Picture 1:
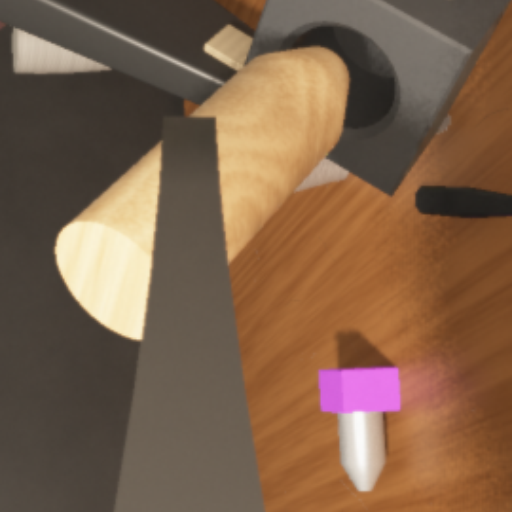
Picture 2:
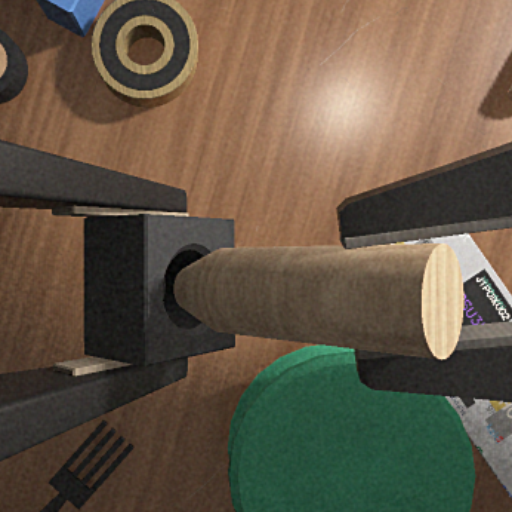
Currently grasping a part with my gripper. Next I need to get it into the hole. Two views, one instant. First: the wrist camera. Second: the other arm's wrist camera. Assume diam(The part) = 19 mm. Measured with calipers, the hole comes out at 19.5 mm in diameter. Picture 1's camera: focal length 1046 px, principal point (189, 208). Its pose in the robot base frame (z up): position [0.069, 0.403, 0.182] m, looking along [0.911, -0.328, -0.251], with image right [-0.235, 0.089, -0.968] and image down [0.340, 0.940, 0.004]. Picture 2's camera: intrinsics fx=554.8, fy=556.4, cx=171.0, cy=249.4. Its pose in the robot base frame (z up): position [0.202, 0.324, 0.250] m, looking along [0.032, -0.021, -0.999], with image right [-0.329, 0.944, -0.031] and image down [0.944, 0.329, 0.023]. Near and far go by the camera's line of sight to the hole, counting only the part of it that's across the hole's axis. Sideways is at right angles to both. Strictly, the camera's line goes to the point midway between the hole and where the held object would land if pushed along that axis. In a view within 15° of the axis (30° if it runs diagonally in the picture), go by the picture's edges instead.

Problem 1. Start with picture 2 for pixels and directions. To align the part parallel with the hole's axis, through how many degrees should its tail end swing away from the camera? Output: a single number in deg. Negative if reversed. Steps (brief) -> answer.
Tip at (188, 288)
50 mm back along its center line: (395, 298)
If it were straight, that would be at (399, 300)
The difference has a component of 4.0 px closer to the camera
At about 2.2 px/mm, that's 4.0 / 2.2 = 1.8 mm
Its tail end leans asin(1.8 / 50) = 2° that way, so its tip points farther from the camera
Final answer: 2

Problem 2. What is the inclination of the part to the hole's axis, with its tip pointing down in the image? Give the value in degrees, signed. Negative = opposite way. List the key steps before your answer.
Tip at (188, 288)
50 mm back along its center line: (395, 298)
If it were straight, that would be at (399, 300)
The difference has a component of 1.2 px up in the image
At about 5.69 px/mm, that's 1.2 / 5.69 = 0.2 mm
Its tail end leans asin(0.2 / 50) = 0° that way
Final answer: 0

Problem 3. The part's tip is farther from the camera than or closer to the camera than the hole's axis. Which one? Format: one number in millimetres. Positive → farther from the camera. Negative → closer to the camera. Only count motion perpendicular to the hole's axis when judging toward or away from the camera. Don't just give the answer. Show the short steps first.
Picture 2: tip at (188, 288), hole at (194, 289)
Picture 1: tip at (321, 73), hole at (336, 82)
Let g be the gap along the axis, d the offset away from picture 2's camera, and s the offset downward in picture 2
s ≈ -0.2 mm
In picture 2 it looks -1.4 mm out along the axis: 0.76 g + 0.65 d = -1.4
In picture 1 it looks -2.8 mm across the axis (right is positive): 0.99 d + 0.14 s = -2.8
Solving: g = 0.6 mm, d = -2.8 mm
Final answer: -2.8

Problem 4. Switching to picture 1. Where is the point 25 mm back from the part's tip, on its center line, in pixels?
(244, 151)

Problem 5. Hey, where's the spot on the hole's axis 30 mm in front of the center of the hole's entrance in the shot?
(249, 183)

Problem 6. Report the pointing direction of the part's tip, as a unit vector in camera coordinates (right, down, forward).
[0.54, -0.55, 0.64]

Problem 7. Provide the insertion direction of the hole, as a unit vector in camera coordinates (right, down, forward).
[0.52, -0.57, 0.64]

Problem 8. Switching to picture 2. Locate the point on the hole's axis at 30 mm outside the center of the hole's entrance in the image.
(304, 295)

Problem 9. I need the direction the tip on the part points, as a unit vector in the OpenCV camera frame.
[-0.70, 0.01, 0.71]

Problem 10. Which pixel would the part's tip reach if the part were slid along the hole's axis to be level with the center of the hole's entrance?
(187, 288)

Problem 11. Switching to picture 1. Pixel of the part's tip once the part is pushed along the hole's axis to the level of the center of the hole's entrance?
(323, 72)
